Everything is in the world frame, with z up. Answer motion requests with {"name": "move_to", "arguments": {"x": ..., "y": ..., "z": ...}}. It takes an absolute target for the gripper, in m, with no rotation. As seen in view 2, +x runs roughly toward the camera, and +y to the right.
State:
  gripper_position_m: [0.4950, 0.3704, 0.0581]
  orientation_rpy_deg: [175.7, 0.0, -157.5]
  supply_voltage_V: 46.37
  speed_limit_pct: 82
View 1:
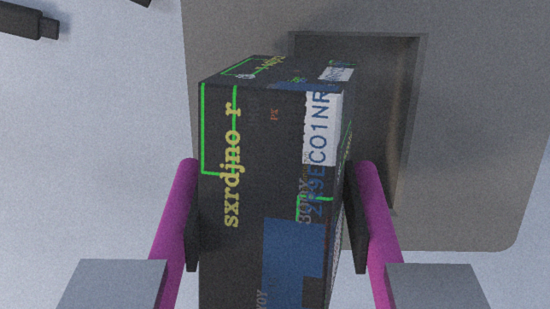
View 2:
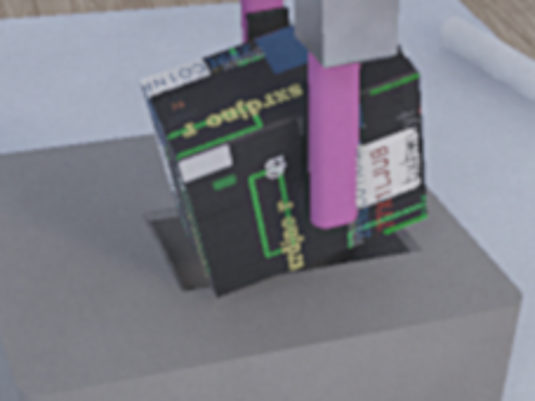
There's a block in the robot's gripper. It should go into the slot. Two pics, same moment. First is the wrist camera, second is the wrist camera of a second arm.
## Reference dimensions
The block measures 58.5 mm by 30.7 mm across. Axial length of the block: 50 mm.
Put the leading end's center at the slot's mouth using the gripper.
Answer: {"name": "move_to", "arguments": {"x": 0.4795, "y": 0.3644, "z": 0.0447}}
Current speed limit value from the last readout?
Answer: 82%
